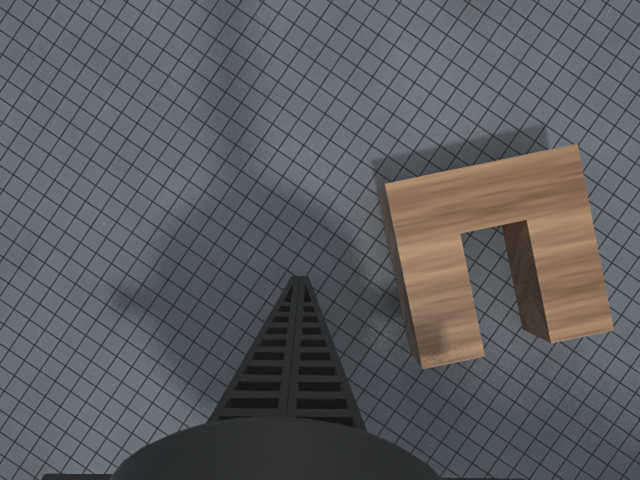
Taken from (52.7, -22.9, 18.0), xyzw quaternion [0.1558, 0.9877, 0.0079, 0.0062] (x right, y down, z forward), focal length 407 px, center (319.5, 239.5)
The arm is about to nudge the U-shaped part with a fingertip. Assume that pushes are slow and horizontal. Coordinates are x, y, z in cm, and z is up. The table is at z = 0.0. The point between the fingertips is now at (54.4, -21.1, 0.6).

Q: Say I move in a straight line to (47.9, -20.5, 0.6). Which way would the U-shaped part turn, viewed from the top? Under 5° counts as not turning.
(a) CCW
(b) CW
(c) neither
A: c

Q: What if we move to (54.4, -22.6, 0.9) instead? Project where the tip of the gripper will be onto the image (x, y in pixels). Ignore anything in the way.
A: (288, 253)

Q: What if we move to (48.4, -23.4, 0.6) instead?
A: (417, 192)
